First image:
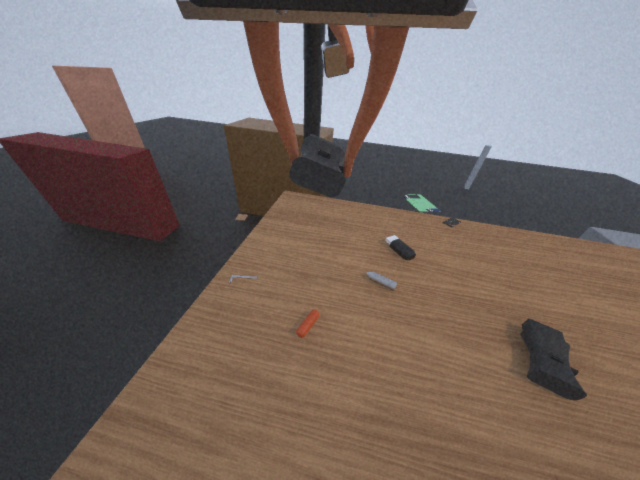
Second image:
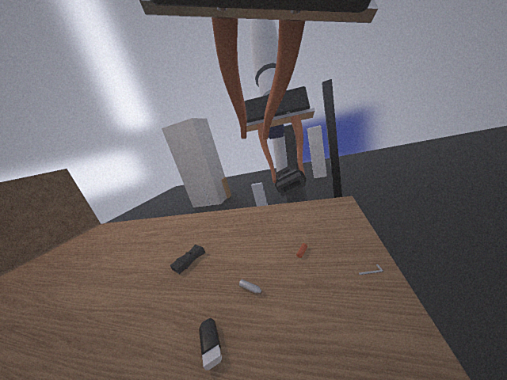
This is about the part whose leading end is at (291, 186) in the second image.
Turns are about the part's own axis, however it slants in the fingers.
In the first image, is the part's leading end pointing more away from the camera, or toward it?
away

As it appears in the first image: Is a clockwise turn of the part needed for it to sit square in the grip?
no

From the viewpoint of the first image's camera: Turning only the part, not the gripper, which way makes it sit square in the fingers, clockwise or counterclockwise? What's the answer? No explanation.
counterclockwise

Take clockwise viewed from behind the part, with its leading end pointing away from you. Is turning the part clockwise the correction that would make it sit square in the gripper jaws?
no
